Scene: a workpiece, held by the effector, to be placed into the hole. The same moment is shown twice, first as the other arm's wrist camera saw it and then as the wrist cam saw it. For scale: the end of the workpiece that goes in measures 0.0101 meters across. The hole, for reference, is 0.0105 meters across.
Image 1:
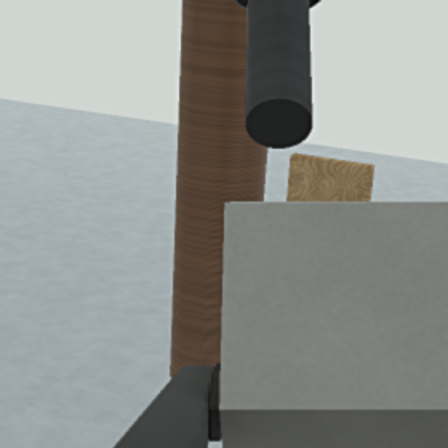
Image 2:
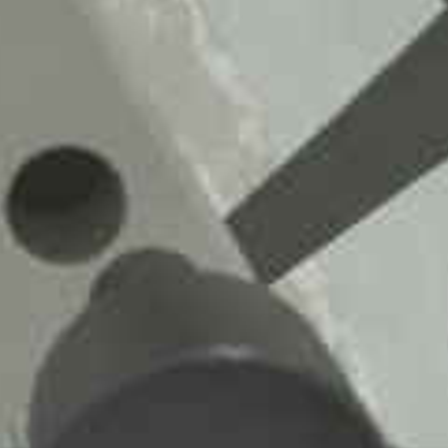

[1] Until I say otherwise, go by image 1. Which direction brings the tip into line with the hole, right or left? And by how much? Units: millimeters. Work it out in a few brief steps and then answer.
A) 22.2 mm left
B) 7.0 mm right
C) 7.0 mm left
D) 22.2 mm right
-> Tip at [279, 124], hole at [331, 247]
Gap along the axis ≈ 21.2 mm
Pushed straight in, it lands at [280, 236]
Its miss has a component of 50.3 px left
Scale that way ≈ 7.17 px/mm
Offset = 50.3 / 7.17 = 7.0 mm
=> B
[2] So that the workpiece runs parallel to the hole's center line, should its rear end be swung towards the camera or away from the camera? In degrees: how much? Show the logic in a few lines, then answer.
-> Tip at [279, 124]
20 mm back along its center line: [278, 34]
If it were straight, that would be at [278, 32]
The difference has a component of 2.1 px away from the camera
At about 5.06 px/mm, that's 2.1 / 5.06 = 0.4 mm
Its rear end leans asin(0.4 / 20) = 1° that way, so its tip points towards the camera
=> 1° towards
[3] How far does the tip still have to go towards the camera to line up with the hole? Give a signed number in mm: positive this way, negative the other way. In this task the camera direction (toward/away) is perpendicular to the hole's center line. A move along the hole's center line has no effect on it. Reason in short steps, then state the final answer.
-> Tip at [279, 124], hole at [331, 247]
Gap along the axis ≈ 21.2 mm
Pushed straight in, it lands at [280, 236]
Its miss has a component of 12.3 px towards the camera
Scale that way ≈ 4.49 px/mm
Offset = 12.3 / 4.49 = 2.7 mm
=> -2.7
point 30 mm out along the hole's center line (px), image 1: [324, 94]
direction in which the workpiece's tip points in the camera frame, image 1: [0.00, 0.85, -0.52]
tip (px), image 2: [150, 310]
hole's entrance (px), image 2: [66, 207]
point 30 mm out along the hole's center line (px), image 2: [85, 269]
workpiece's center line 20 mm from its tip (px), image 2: [168, 367]
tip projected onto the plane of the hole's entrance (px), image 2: [130, 262]
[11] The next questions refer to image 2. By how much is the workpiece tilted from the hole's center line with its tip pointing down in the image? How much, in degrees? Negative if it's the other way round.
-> 0
